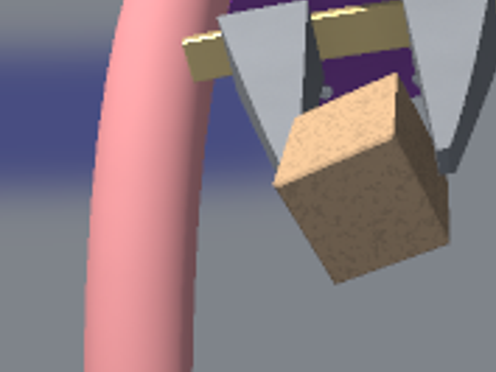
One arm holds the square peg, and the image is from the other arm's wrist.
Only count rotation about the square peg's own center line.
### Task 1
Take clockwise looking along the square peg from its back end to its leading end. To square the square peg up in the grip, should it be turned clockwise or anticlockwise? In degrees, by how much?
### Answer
anticlockwise, 18 deg
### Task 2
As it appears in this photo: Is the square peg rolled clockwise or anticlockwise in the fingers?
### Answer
anticlockwise
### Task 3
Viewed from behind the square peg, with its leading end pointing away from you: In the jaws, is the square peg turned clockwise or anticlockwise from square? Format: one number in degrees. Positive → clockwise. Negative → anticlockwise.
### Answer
18
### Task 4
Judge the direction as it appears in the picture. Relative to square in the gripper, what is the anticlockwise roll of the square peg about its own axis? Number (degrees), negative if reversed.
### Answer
18
